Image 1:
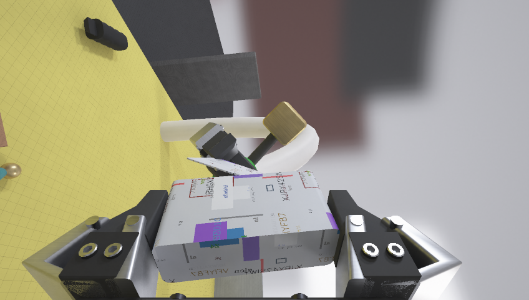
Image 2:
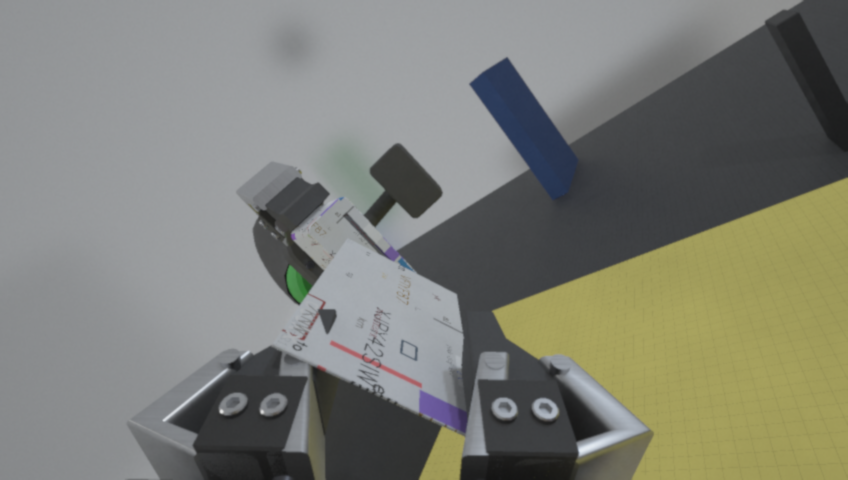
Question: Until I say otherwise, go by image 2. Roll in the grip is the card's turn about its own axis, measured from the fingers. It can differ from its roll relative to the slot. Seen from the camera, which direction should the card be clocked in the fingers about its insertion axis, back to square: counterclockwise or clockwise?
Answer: counterclockwise
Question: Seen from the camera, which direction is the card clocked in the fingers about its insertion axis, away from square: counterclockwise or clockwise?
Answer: clockwise
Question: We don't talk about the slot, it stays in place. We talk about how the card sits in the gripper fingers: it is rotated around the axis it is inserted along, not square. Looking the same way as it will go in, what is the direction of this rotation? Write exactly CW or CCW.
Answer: CW
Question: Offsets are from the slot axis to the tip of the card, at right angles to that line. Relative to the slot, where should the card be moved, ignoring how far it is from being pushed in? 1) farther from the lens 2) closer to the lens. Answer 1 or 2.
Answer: 2
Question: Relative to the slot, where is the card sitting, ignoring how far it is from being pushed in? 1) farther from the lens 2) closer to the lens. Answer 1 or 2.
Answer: 1
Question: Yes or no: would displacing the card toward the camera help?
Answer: Yes
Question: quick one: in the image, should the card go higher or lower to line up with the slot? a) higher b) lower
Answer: a
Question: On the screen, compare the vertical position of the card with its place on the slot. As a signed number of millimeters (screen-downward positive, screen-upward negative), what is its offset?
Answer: +4 mm
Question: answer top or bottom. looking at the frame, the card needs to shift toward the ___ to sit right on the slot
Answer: top
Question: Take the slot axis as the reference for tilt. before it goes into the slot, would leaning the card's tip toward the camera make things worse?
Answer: no
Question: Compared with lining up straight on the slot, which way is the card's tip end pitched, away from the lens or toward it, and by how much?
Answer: Away from the lens, 29°
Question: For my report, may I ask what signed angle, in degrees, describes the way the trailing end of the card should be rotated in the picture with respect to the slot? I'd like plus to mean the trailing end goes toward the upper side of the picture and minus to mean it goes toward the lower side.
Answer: +20°
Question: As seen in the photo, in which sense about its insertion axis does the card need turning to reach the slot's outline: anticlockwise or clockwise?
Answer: clockwise
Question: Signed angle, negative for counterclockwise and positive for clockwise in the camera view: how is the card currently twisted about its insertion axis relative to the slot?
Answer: -20°
